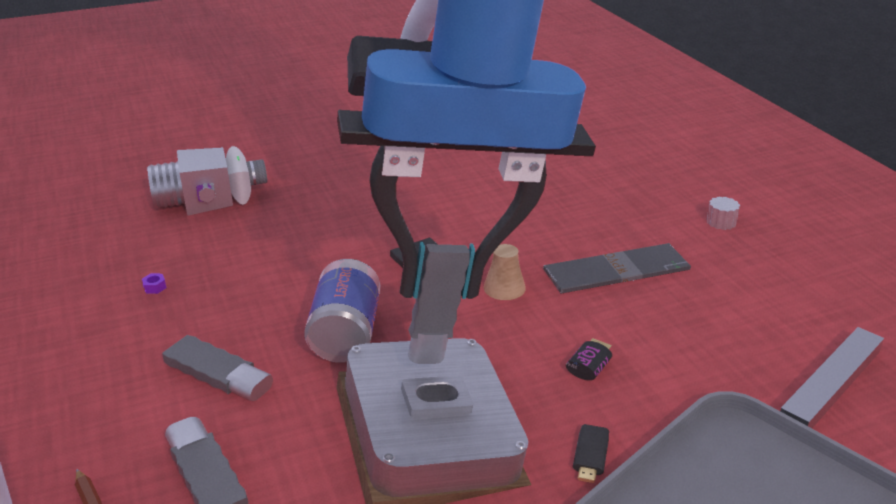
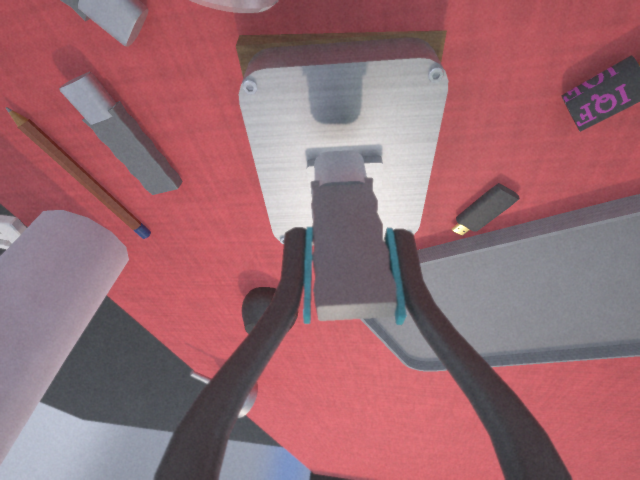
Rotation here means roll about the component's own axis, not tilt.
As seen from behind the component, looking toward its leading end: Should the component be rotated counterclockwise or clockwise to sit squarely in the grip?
Clockwise
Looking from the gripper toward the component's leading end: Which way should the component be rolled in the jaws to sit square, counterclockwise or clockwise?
Clockwise
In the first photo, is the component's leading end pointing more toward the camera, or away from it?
Away
